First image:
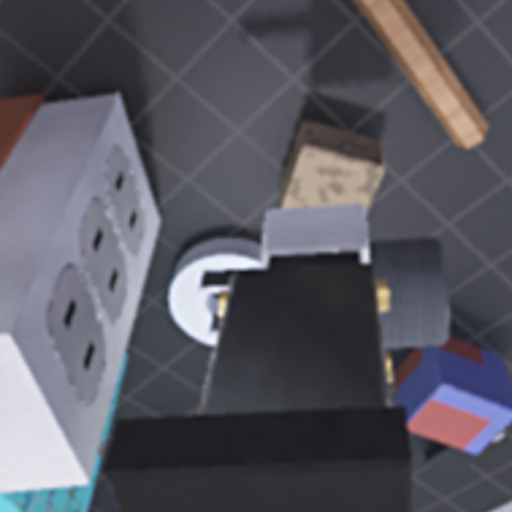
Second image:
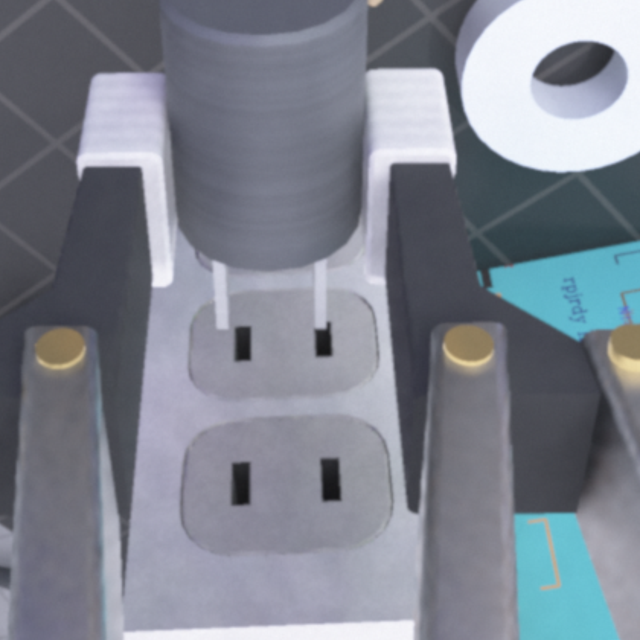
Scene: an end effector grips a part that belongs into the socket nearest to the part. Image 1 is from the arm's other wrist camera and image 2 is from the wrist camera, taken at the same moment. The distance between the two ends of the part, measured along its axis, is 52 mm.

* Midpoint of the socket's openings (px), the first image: (79,335)
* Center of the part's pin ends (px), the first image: (205,304)
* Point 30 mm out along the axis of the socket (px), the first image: (214,320)
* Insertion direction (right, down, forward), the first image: [-0.99, 0.11, 0.08]
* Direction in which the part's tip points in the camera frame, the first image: [-1.00, 0.06, 0.07]
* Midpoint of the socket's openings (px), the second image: (285,481)
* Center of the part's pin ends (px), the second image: (271,313)
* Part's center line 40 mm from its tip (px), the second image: (265,68)
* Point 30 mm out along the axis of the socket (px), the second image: (270,331)
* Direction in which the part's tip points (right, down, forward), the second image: [0.03, 0.79, 0.61]
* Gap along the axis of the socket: 28 mm
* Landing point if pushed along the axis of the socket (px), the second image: (284,449)
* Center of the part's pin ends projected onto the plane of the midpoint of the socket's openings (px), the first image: (85,317)

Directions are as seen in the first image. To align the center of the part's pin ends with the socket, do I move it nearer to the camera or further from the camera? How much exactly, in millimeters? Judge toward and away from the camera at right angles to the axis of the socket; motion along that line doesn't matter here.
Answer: Nearer, 4 mm

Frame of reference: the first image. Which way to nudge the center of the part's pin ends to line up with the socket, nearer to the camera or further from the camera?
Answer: Nearer

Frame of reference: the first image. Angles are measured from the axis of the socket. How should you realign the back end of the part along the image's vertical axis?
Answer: Tilt it up

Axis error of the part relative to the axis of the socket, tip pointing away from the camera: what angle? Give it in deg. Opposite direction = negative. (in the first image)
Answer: -1.1

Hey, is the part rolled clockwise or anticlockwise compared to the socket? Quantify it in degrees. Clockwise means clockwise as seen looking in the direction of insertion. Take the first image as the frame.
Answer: Clockwise, 0.6 degrees

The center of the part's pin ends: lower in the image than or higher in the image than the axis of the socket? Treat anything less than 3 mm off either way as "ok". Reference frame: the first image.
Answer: Higher
